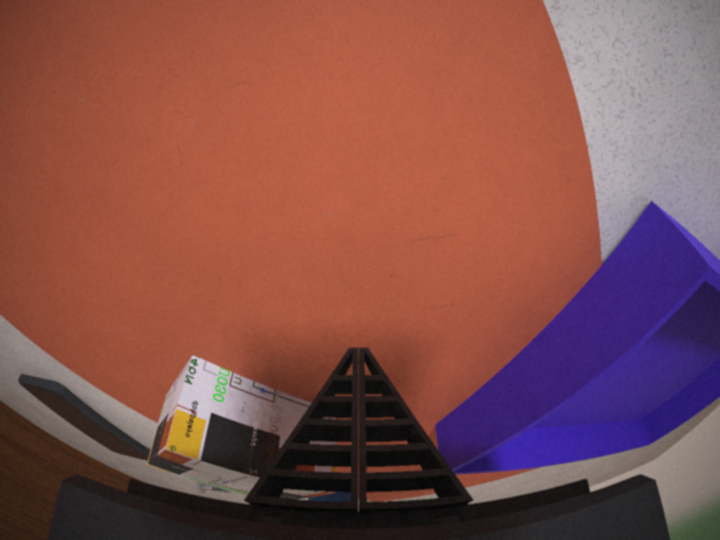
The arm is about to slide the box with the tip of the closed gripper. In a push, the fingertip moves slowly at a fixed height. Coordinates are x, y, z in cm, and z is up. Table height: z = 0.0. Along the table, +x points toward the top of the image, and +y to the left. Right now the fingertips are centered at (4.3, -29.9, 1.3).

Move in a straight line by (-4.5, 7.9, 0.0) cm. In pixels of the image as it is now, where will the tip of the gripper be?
(190, 398)

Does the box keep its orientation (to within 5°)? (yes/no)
no
